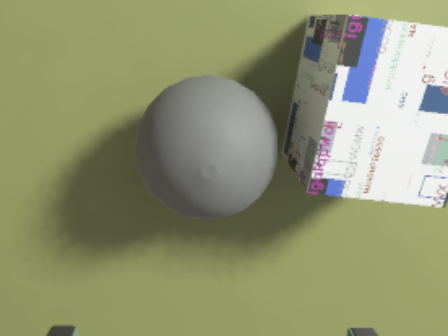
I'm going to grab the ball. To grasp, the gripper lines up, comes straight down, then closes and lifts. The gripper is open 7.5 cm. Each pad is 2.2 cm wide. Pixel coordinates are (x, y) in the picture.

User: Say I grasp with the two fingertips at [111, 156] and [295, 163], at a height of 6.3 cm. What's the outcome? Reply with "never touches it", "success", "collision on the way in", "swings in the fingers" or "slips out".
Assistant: slips out
